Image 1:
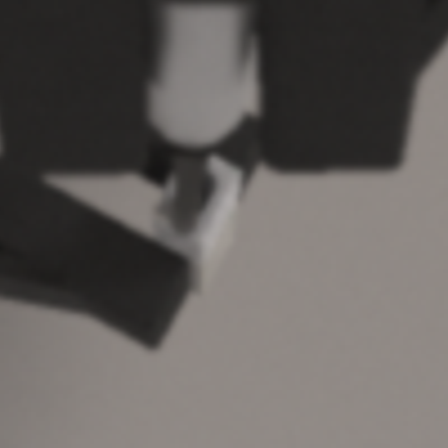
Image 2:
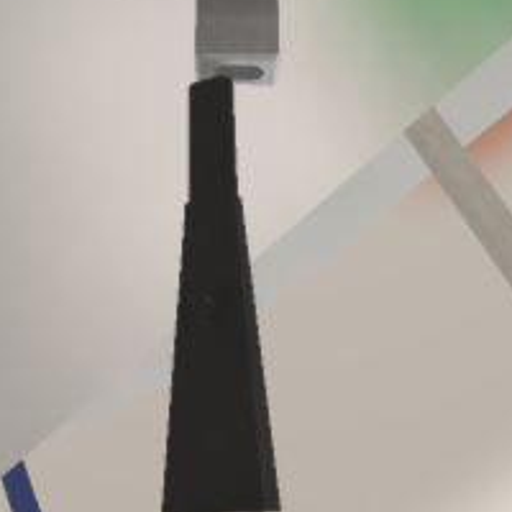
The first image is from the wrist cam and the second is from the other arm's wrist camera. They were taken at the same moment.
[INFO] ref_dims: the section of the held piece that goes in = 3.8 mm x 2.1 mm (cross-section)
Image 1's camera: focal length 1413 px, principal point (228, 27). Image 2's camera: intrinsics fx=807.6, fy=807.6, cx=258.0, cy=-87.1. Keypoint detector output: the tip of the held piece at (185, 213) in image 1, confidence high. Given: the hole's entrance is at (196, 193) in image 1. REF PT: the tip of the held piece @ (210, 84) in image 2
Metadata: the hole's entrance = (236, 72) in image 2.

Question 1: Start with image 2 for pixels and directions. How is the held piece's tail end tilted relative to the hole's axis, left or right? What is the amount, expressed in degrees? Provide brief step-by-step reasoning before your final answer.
Tip at (210, 84)
20 mm back along its center line: (217, 365)
If it were straight, that would be at (202, 365)
The difference has a component of 14.6 px right
At about 15.48 px/mm, that's 14.6 / 15.48 = 0.9 mm
Its tail end leans asin(0.9 / 20) = 3° that way, so its tip points left
Answer: right, 3°
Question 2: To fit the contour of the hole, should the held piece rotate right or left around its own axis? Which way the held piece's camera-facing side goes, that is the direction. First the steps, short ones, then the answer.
Across its tip, its midline runs from (189, 89) to (231, 78)
Matched to the hole, that would run from (186, 85) to (234, 83)
So it's rolled about 27° left
Answer: right
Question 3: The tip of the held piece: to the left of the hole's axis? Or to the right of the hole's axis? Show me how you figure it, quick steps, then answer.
Tip at (210, 84), hole at (236, 72)
Gap along the axis ≈ 0.9 mm
Pushed straight in, it lands at (210, 73)
Its miss has a component of 26.0 px left
Scale that way ≈ 12.38 px/mm
Offset = 26.0 / 12.38 = 2.1 mm
Answer: left
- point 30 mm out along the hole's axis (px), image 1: (197, 88)
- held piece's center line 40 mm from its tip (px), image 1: (198, 36)
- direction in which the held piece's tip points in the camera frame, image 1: [-0.05, 0.37, 0.93]
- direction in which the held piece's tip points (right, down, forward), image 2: [-0.06, -0.78, 0.62]
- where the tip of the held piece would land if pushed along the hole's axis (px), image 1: (185, 216)
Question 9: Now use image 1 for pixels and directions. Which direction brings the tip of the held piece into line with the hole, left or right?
right
